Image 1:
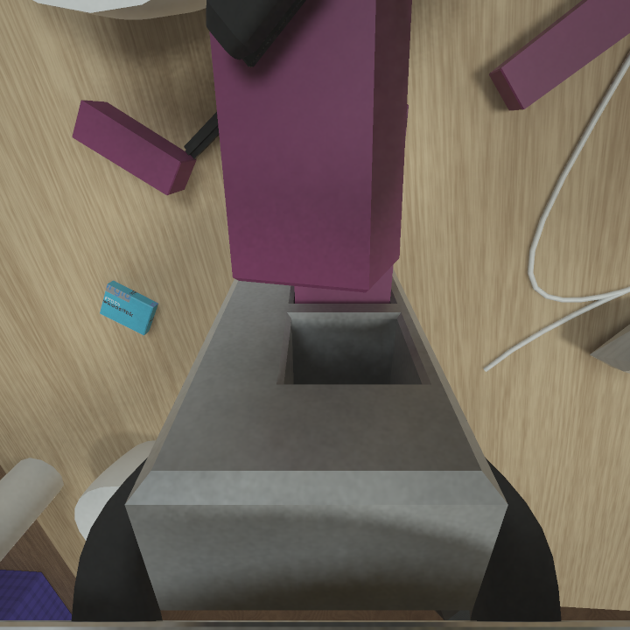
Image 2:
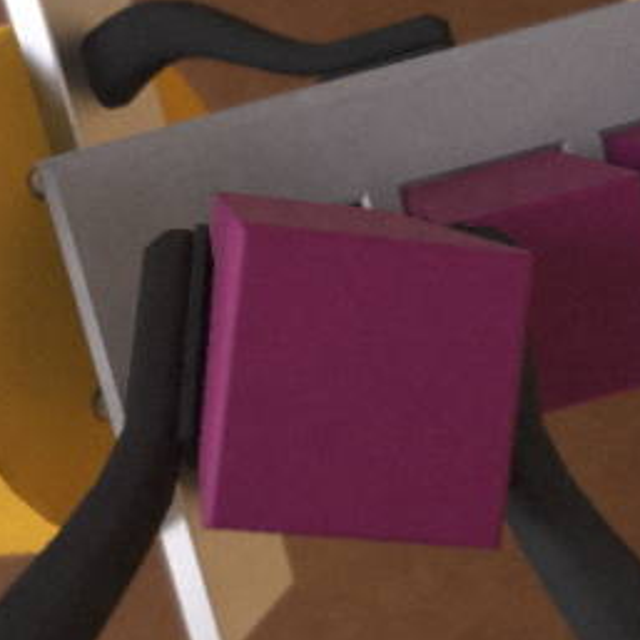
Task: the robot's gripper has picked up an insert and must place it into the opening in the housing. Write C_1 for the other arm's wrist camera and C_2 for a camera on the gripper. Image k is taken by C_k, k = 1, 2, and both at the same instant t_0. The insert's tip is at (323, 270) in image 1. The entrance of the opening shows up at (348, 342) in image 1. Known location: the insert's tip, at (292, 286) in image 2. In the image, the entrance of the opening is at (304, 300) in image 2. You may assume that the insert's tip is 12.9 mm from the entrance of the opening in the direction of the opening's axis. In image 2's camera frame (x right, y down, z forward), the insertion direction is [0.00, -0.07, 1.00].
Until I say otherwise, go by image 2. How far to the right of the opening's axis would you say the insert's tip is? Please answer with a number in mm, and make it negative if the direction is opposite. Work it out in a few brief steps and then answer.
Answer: Leading end at (292, 286), opening at (304, 300)
Gap along the axis ≈ 12.9 mm
Pushed straight in, it lands at (295, 267)
Its miss has a component of 8.9 px to the left
Scale that way ≈ 8.06 px/mm
Offset = 8.9 / 8.06 = 1.1 mm
So: -1.1
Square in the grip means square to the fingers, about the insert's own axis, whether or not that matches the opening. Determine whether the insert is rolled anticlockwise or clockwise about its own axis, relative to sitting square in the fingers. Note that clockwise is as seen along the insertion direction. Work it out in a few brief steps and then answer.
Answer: Across its leading end, its midline runs from (210, 277) to (371, 294)
Square in the fingers, that would run from (210, 288) to (372, 283)
So it's rolled about 7° clockwise
So: Clockwise
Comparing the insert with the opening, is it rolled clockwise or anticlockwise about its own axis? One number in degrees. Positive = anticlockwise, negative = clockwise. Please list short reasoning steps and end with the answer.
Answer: Across its leading end, its midline runs from (210, 277) to (371, 294)
Matched to the opening, that would run from (213, 308) to (369, 263)
So it's rolled about 22° clockwise
So: -22
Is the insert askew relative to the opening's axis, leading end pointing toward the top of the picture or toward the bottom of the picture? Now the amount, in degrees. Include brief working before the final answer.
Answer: Leading end at (292, 286)
50 mm back along its center line: (361, 375)
If it were straight, that would be at (266, 419)
The difference has a component of 41.5 px toward the top of the picture
At about 14.66 px/mm, that's 41.5 / 14.66 = 2.8 mm
Its tail end leans asin(2.8 / 50) = 3° that way, so its leading end points toward the bottom of the picture
So: 3° down
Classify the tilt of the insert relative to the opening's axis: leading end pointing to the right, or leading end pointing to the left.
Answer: Left
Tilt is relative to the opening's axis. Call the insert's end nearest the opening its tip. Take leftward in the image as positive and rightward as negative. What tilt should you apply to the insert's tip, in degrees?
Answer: -7°
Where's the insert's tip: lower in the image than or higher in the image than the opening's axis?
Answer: Higher
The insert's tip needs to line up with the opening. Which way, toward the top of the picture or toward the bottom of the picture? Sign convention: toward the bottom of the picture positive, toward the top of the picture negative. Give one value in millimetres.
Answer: 4.1
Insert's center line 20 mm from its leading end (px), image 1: (320, 125)
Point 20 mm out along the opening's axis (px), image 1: (353, 224)
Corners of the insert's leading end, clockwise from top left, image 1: (238, 280), (294, 255), (395, 261), (365, 292)
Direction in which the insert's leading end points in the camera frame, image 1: [0.02, 0.95, 0.32]
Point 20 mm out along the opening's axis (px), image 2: (300, 336)
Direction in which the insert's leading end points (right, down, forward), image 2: [-0.13, -0.01, 0.99]
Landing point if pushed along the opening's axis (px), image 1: (322, 342)
